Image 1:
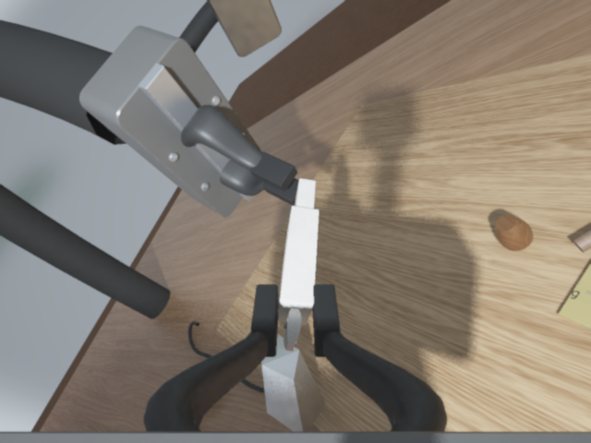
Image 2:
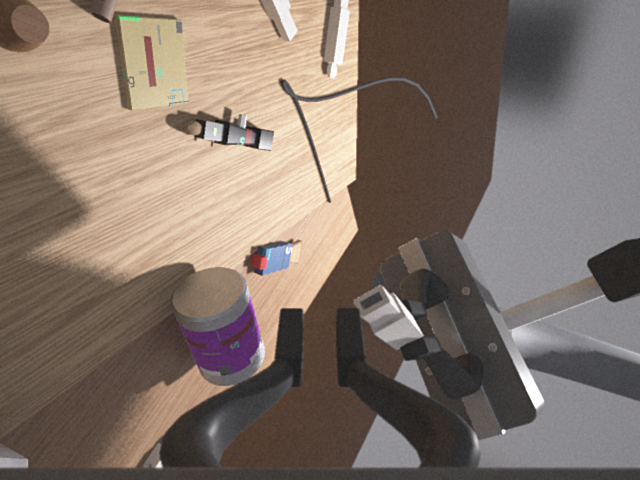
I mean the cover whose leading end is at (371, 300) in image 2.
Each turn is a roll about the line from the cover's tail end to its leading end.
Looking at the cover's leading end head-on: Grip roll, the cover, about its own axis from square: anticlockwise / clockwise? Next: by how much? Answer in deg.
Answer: Anticlockwise, 8°
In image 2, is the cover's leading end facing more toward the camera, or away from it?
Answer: Toward
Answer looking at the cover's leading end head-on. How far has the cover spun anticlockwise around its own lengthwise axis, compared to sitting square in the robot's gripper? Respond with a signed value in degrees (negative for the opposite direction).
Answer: 8
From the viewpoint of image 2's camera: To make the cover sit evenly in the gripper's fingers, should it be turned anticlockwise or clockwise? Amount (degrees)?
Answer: Clockwise, 8°
